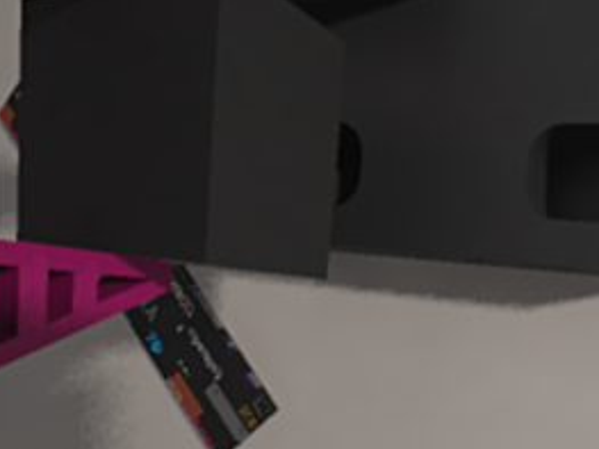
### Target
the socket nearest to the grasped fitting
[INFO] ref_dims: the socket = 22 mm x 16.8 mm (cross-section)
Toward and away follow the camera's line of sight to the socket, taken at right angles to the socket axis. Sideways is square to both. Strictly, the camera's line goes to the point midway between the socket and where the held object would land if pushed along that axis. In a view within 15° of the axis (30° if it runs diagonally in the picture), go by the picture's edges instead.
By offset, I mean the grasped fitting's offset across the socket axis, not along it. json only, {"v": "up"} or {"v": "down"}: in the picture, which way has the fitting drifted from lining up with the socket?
{"v": "down"}
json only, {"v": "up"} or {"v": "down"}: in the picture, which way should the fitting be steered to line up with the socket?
{"v": "up"}
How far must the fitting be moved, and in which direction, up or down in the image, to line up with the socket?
5.2 mm up
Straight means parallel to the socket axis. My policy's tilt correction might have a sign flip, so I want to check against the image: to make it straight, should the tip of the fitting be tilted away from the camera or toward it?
The tip should be tilted away from the camera.
